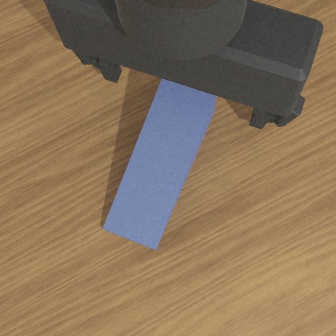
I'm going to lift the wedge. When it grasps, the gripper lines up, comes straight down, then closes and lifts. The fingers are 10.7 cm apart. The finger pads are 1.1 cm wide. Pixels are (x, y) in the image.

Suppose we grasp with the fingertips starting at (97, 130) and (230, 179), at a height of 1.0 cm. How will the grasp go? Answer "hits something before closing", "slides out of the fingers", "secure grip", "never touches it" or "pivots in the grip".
secure grip
